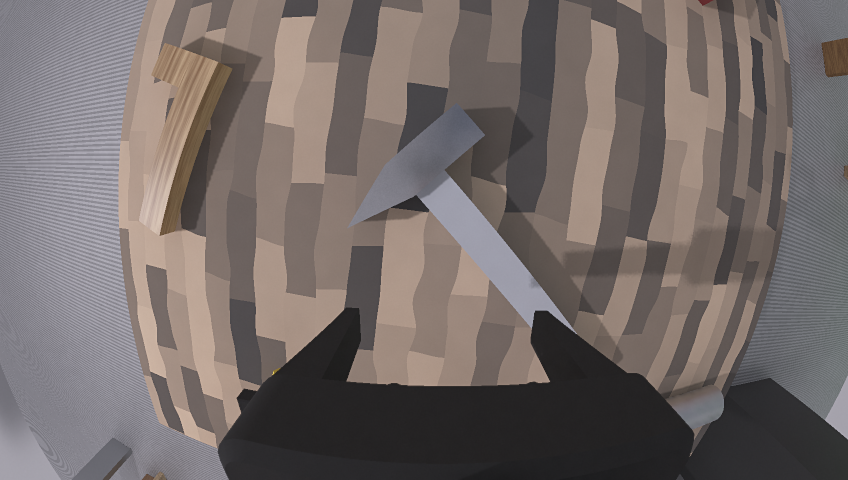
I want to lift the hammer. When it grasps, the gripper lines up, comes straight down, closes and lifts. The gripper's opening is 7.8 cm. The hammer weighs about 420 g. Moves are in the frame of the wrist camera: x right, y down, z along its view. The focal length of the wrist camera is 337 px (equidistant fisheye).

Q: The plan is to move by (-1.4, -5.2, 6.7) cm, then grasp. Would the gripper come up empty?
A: Yes.

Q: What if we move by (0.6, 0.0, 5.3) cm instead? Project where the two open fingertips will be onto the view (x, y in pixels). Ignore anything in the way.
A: (386, 302) and (514, 304)

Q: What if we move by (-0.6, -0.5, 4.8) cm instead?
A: (365, 296) and (498, 298)
